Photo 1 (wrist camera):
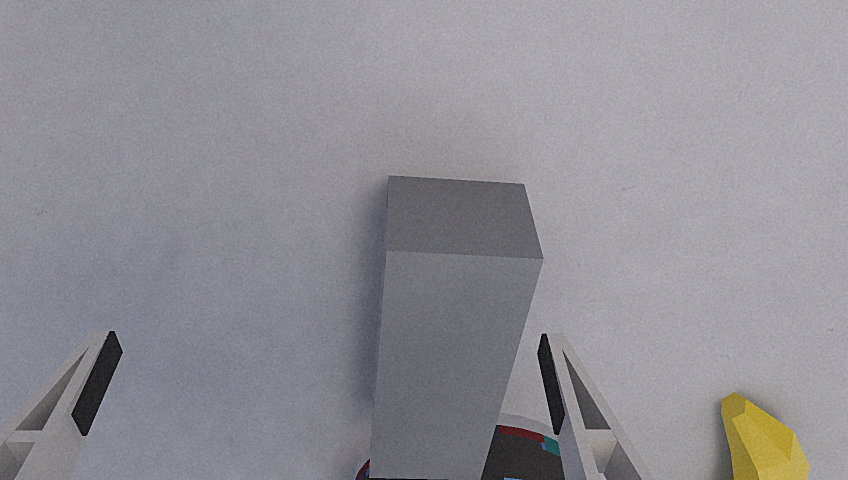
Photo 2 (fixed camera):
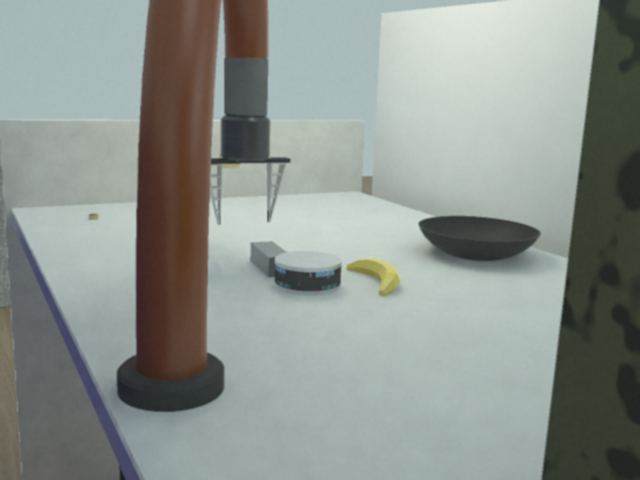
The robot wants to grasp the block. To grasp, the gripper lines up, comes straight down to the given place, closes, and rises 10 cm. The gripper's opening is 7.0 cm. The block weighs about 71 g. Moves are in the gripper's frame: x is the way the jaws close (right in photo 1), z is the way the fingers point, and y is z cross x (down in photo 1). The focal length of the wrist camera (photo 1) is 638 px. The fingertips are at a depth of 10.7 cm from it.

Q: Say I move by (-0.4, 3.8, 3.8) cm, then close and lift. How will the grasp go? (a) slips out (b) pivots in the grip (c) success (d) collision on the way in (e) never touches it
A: d

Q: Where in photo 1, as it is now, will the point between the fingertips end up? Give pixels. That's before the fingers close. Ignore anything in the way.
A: (337, 326)

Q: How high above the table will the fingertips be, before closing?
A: 1.6 cm
